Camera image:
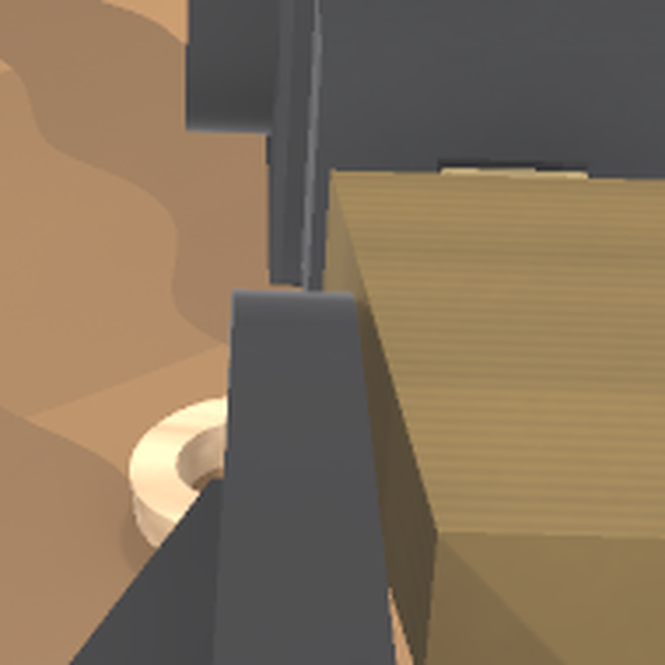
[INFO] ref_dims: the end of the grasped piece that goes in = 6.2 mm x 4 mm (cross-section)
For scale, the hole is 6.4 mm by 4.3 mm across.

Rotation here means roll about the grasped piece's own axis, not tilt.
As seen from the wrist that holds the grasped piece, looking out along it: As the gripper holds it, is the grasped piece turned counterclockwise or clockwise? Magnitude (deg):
0°
